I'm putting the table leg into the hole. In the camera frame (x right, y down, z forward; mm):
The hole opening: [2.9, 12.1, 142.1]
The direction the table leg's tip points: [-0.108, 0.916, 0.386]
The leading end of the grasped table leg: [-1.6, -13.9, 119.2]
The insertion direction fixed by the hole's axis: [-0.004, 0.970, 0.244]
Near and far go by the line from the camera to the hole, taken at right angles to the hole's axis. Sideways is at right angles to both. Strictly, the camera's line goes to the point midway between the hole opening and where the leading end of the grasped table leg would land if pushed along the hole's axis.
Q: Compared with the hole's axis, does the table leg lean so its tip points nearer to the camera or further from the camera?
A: further
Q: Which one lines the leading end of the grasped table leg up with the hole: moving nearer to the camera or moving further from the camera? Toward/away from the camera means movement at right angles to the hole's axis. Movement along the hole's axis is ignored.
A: further
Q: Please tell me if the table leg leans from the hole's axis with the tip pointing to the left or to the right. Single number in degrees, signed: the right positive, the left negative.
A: -6
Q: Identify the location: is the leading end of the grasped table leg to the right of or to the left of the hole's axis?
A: left
